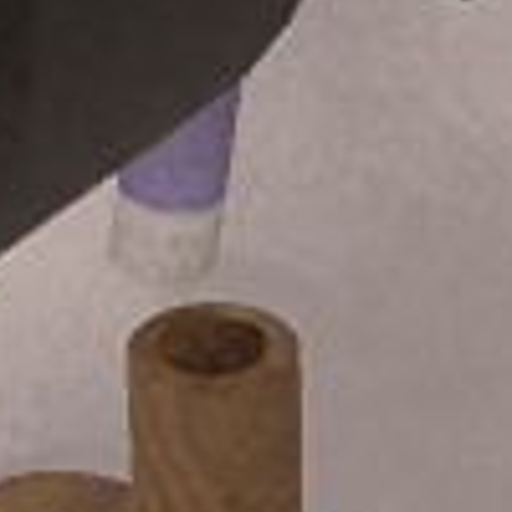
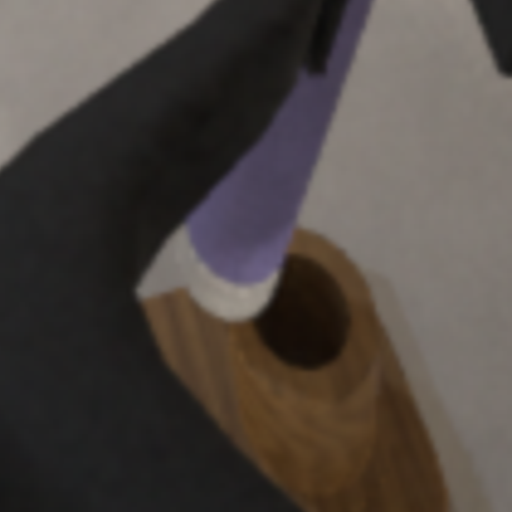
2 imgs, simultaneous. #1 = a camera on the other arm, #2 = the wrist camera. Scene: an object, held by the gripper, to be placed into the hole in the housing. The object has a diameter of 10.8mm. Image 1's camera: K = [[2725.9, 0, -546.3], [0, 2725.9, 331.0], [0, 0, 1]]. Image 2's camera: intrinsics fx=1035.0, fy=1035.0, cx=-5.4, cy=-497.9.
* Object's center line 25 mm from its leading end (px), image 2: (253, 163)
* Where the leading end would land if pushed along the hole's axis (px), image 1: (163, 312)
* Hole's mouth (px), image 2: (299, 309)
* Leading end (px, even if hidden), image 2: (225, 265)
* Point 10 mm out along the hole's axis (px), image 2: (296, 273)
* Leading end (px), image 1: (161, 260)
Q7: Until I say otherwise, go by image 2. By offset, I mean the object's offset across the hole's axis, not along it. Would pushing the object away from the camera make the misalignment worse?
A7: Yes
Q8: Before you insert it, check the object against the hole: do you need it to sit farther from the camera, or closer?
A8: Closer
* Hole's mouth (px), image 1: (211, 345)
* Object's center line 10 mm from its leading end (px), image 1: (171, 182)
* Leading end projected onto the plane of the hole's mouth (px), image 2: (228, 288)
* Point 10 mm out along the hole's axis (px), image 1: (208, 261)
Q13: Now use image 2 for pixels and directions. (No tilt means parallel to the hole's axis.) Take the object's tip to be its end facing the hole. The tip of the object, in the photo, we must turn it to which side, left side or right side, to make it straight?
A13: right
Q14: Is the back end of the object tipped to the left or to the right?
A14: right
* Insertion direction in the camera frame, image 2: [0.19, 0.82, 0.54]
